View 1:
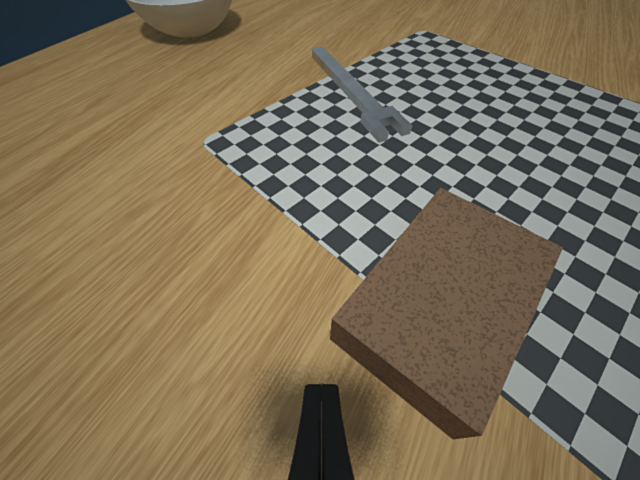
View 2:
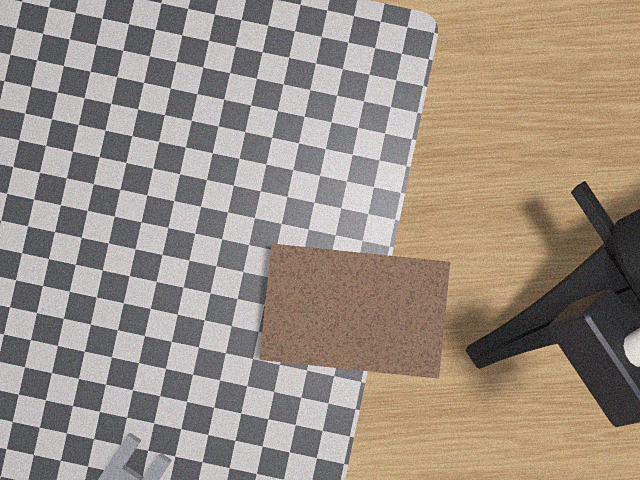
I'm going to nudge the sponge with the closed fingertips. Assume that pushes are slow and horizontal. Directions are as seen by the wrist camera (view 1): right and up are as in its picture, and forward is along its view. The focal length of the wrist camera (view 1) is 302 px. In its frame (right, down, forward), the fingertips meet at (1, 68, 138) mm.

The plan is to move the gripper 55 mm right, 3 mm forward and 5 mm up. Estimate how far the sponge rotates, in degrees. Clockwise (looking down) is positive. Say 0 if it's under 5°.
-18

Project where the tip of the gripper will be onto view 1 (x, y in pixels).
(439, 373)

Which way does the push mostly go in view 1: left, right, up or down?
right

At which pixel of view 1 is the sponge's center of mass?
(445, 293)

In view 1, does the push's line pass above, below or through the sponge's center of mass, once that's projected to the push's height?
Below it
